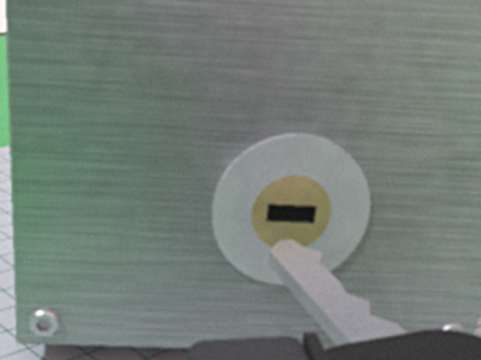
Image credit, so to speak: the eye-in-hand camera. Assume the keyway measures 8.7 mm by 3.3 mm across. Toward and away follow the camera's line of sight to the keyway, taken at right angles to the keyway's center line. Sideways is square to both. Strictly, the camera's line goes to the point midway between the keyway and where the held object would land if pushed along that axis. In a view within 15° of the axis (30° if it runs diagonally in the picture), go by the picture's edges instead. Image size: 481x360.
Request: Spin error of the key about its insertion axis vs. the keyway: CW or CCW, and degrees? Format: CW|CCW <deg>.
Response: CCW 5
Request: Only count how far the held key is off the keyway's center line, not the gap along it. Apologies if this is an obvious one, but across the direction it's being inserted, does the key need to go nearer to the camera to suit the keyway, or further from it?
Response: nearer
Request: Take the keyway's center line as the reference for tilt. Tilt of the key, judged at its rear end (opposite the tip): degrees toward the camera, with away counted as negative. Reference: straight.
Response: -7°
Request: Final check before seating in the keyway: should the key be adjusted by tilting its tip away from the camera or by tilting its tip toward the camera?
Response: It should be adjusted by tilting its tip 7° away from the camera.
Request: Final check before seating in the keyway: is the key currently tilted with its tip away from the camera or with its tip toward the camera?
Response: It is tilted with its tip 7° toward the camera.
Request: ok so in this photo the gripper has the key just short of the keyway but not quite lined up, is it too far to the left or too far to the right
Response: too far to the left
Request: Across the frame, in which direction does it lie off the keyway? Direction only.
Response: left
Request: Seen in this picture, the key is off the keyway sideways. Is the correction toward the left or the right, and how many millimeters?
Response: Toward the right, 4 mm
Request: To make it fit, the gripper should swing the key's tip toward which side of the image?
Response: Right
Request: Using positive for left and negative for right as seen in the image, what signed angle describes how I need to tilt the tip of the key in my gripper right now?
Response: -10°
